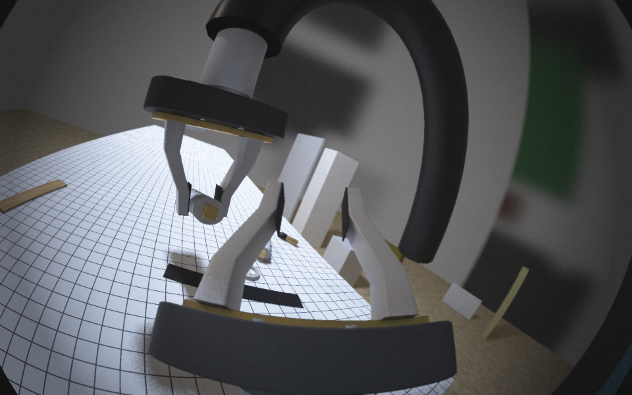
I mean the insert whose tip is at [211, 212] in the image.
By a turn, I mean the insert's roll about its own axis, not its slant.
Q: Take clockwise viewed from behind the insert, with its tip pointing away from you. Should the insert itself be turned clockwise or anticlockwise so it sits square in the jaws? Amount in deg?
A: 14° clockwise

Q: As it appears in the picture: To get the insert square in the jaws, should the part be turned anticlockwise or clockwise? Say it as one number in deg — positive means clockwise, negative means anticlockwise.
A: -14

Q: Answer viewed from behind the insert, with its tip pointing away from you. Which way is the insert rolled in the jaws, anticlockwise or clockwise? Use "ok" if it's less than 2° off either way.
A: anticlockwise

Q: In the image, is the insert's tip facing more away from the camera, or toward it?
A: toward
